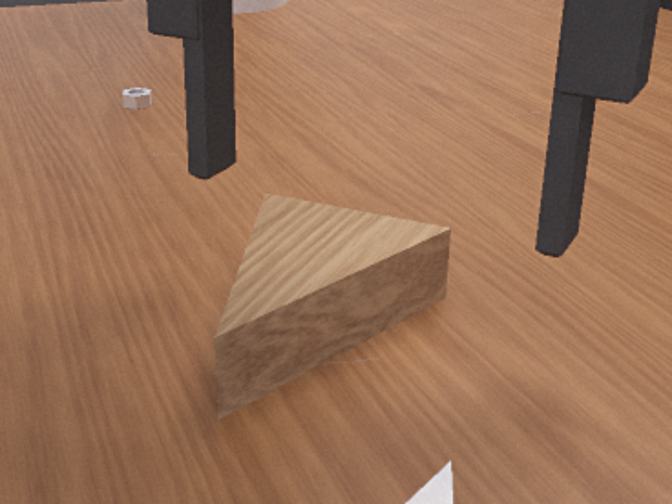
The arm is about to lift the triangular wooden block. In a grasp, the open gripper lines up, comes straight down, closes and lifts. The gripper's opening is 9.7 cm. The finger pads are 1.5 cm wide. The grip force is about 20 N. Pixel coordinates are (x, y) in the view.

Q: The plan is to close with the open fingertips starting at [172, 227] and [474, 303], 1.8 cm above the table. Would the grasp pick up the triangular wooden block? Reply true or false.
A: true
